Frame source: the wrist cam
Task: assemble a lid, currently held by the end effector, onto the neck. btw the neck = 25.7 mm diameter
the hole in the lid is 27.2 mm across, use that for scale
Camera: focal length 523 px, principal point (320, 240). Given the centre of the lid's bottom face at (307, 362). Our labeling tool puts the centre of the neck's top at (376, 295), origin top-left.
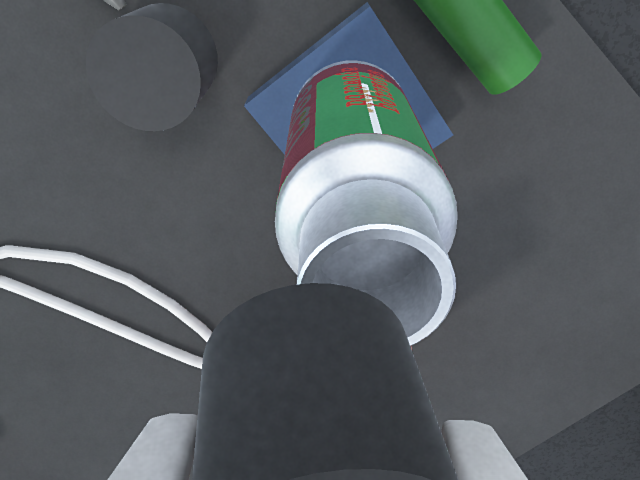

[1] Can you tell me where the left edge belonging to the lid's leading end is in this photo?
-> (204, 375)
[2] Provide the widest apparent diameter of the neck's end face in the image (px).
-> 154 px
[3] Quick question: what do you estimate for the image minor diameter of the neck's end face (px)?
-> 123 px
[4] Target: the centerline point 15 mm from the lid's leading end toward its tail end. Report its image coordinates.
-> (318, 452)
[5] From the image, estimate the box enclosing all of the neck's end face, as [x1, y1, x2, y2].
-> [299, 228, 452, 353]
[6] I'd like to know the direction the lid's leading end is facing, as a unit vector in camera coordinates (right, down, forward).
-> [-0.12, -0.56, 0.82]
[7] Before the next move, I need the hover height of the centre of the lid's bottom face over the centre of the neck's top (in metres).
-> 0.011 m
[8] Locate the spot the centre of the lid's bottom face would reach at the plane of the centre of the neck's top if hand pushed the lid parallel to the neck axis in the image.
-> (308, 316)
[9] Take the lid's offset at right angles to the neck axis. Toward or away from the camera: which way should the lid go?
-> Toward the camera
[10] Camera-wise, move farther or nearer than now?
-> Nearer
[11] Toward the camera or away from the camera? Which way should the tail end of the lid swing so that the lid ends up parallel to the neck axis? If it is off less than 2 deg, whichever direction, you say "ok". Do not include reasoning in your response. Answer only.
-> toward
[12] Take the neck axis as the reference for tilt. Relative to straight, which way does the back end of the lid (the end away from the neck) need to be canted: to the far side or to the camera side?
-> Camera side
